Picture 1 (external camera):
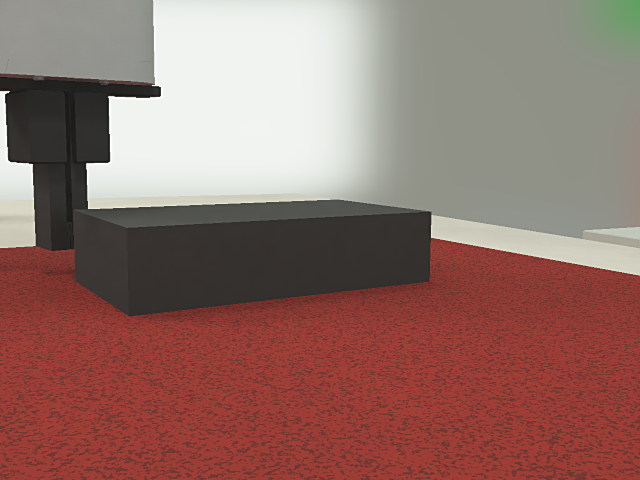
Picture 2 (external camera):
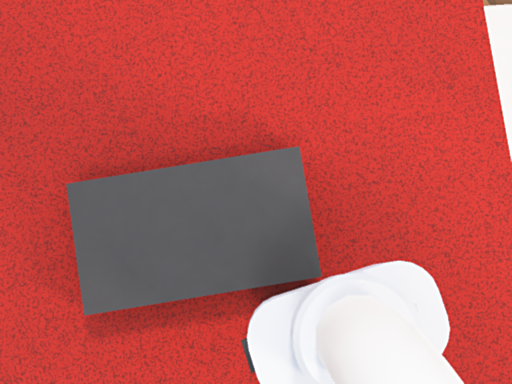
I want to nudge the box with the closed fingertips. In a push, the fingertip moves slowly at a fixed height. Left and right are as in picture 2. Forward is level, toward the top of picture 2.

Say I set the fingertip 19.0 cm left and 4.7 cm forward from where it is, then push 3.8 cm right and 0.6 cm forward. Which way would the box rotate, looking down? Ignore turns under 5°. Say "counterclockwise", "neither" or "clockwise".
neither
